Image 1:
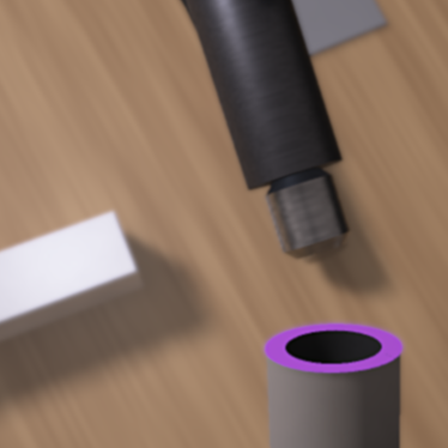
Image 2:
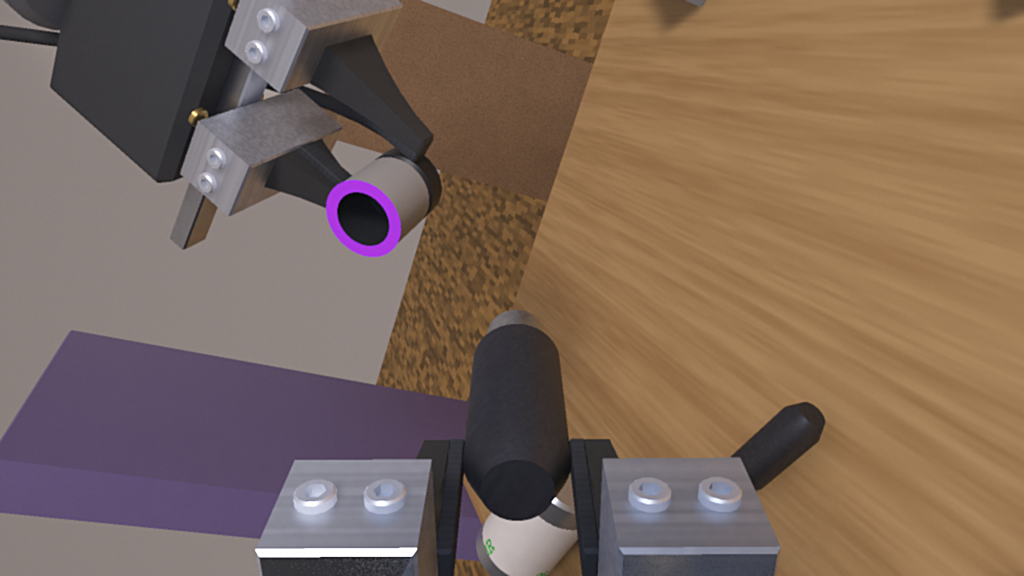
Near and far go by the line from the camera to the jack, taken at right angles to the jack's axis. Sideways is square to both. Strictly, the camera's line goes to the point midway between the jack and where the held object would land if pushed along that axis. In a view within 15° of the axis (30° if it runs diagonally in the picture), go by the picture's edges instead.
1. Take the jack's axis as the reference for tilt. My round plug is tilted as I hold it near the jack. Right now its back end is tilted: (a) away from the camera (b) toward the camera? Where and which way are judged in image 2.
b

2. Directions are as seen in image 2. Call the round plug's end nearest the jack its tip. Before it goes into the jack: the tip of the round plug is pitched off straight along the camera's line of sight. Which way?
Away from the lens

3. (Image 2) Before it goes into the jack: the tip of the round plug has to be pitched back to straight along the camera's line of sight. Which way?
Toward the lens

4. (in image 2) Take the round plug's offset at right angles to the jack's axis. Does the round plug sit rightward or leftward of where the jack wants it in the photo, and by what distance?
Rightward, 41 mm

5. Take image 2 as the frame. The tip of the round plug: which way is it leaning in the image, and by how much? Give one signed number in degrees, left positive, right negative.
10°

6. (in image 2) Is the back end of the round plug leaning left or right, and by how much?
Right, 10°
